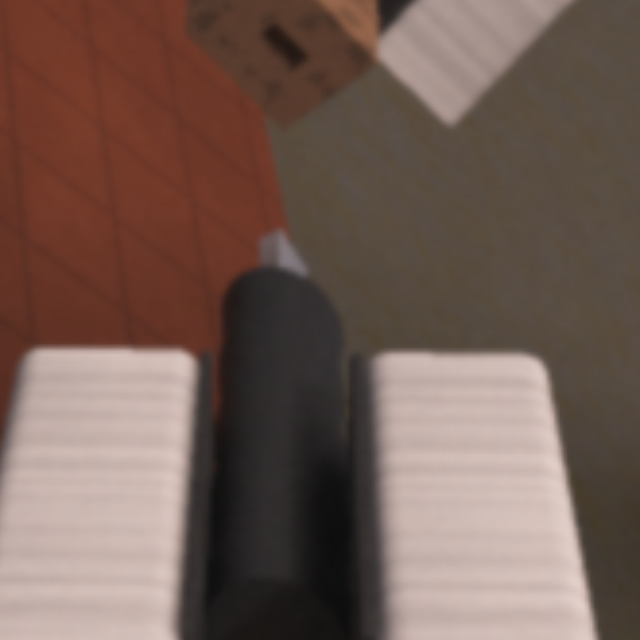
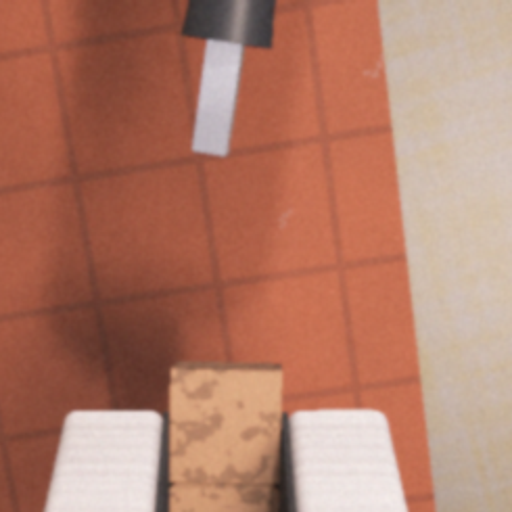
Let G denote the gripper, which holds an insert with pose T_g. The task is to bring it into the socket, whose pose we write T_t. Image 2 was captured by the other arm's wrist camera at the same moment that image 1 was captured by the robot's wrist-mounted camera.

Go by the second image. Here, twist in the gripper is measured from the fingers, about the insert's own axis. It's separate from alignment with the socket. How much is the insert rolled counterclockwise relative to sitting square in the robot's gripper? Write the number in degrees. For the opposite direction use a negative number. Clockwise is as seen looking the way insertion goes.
31

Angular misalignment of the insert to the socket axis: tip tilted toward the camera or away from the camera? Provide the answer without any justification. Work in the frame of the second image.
away

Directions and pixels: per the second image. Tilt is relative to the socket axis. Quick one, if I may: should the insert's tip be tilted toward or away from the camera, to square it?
Toward

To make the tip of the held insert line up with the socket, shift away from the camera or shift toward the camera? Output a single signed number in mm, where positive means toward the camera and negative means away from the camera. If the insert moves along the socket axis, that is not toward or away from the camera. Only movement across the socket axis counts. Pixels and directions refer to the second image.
2

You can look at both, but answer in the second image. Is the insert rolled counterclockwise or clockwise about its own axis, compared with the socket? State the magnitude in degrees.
clockwise, 9 degrees

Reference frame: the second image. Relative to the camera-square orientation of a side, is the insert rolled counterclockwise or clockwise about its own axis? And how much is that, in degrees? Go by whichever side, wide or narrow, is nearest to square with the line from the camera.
Unclear from this view: somewhere between 23 degrees clockwise and 6 degrees counterclockwise. I'd look again from closer, or from another side.

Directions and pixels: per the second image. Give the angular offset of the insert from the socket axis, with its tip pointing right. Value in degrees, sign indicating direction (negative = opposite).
-8

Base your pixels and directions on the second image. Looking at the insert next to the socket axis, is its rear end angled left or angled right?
right

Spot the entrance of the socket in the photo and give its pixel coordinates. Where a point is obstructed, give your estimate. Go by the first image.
(282,48)

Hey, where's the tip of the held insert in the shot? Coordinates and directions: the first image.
(283,253)

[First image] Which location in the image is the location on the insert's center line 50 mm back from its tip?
(278,586)

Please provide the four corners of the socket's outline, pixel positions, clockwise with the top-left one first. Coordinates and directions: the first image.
(254,37), (275,22), (310,58), (289,73)

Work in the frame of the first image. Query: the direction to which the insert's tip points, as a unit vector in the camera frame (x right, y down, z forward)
[0.03, -0.52, 0.85]

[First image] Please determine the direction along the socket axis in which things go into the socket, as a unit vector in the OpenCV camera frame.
[0.03, -0.67, 0.74]

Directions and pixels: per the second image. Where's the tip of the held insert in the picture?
(210,153)

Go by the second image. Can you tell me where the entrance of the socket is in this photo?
(228,366)

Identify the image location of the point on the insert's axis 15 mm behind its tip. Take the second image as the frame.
(228,30)

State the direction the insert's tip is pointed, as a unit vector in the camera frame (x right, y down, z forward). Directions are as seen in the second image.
[-0.15, 0.94, 0.32]

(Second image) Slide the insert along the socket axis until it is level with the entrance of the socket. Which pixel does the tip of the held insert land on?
(207,364)

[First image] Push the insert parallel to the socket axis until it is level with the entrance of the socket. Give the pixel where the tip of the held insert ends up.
(286,79)

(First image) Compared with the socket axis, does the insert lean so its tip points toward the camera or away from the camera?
away
